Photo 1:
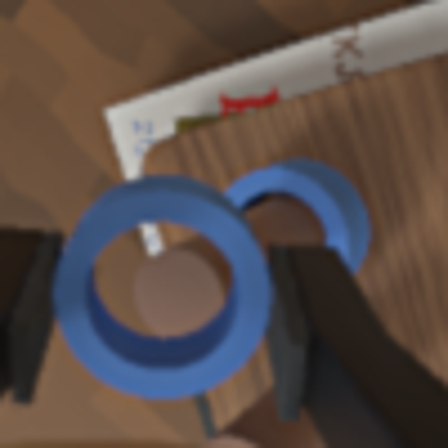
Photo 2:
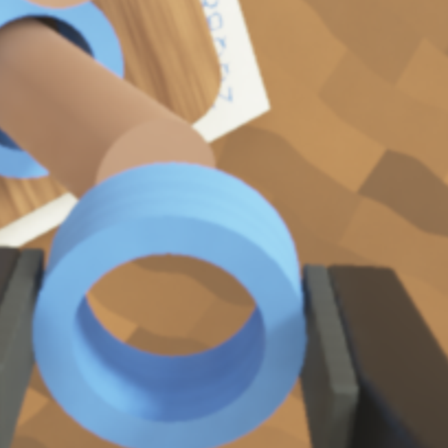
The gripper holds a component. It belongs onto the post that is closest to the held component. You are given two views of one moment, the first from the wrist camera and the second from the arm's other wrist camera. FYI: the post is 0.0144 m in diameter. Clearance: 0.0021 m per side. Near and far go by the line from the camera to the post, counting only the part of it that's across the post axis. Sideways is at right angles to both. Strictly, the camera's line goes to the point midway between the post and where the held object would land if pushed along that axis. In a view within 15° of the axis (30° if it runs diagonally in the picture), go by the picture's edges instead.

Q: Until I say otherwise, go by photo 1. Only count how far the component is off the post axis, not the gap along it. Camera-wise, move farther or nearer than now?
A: Farther
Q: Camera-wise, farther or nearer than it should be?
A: Nearer
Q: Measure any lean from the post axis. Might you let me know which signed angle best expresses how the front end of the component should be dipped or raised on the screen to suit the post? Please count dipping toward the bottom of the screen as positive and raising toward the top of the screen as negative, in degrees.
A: +13°
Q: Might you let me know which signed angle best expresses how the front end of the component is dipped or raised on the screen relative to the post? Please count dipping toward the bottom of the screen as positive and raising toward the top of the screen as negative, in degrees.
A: -13°
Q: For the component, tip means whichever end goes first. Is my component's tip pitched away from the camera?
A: Yes.
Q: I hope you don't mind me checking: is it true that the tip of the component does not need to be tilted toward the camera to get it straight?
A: No
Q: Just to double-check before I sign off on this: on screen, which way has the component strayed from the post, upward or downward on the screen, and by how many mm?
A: Upward, 4.3 mm
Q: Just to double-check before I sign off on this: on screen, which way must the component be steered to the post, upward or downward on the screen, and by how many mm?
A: Downward, 4.3 mm
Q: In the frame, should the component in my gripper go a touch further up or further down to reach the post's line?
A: down
